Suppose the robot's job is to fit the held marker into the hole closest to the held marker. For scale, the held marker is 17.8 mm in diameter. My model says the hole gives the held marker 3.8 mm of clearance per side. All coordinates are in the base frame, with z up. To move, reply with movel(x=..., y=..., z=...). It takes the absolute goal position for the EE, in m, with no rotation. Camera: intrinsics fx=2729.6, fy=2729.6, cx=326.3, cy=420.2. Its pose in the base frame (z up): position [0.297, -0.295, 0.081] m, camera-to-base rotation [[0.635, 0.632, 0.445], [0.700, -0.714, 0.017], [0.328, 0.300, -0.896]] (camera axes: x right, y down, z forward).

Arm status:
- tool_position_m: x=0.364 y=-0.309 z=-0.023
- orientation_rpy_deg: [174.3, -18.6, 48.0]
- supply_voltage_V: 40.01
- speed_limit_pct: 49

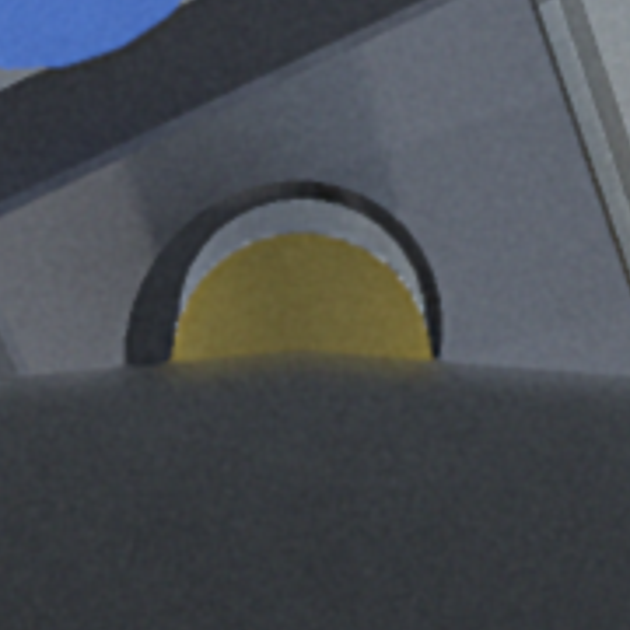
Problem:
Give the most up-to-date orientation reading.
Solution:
[174.3, -18.6, 48.0]
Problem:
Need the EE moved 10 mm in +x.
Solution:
movel(x=0.374, y=-0.309, z=-0.023)
